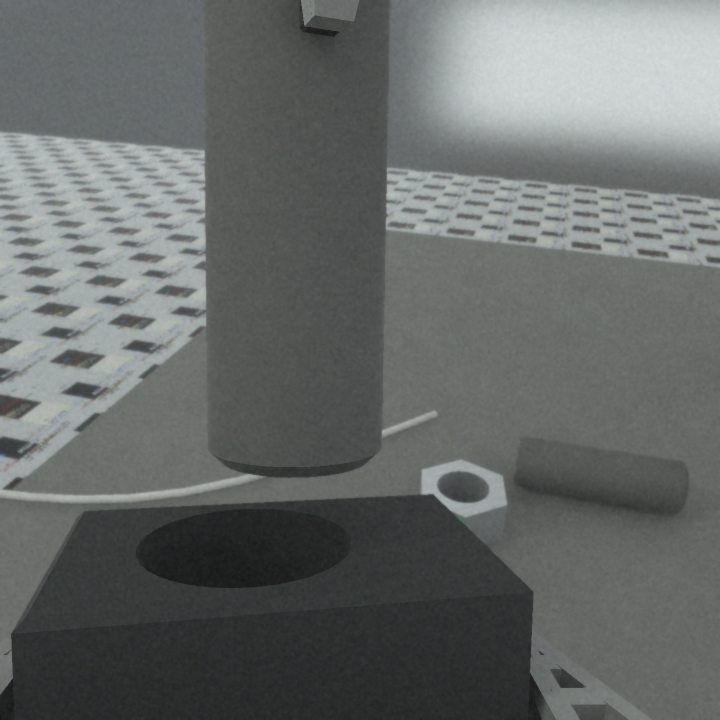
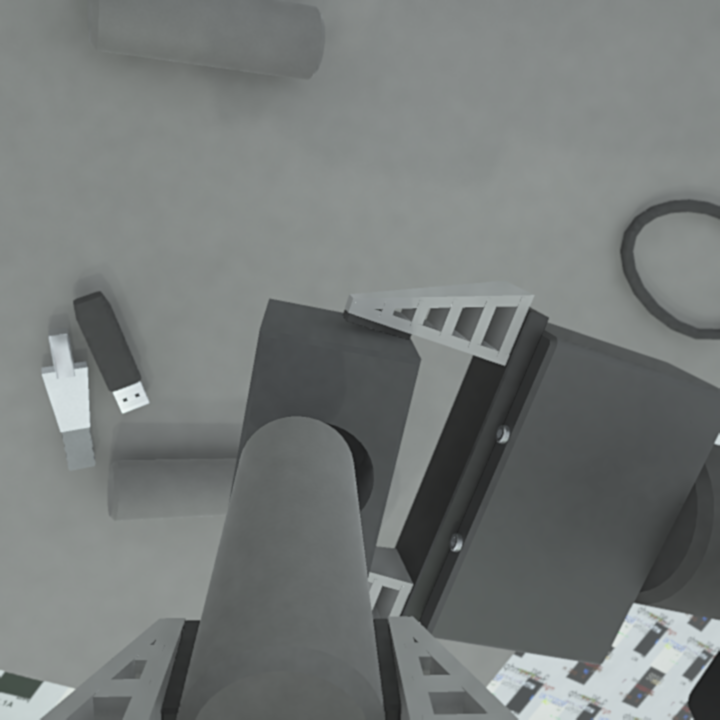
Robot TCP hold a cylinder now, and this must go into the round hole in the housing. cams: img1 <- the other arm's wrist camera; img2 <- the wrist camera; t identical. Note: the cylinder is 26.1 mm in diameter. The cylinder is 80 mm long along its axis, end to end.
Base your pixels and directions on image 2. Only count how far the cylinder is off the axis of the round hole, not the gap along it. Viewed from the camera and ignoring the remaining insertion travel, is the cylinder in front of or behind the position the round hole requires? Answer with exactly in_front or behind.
in_front
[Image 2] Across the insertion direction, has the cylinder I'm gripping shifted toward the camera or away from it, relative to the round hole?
It has shifted toward the camera.
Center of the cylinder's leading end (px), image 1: (295, 457)
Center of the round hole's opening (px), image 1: (246, 542)
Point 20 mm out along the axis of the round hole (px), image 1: (246, 404)
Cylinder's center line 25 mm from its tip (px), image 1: (296, 291)
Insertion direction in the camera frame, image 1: [-0.02, 0.99, 0.11]
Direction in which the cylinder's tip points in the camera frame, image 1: [-0.02, 0.99, 0.11]
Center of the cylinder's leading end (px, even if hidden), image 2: (296, 466)
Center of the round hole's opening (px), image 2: (313, 478)
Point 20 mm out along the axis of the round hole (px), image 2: (313, 518)
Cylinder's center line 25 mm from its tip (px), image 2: (293, 520)
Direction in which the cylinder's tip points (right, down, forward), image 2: [-0.06, -0.28, 0.96]
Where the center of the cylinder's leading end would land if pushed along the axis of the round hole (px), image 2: (297, 447)
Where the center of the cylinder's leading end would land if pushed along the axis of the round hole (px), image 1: (295, 526)
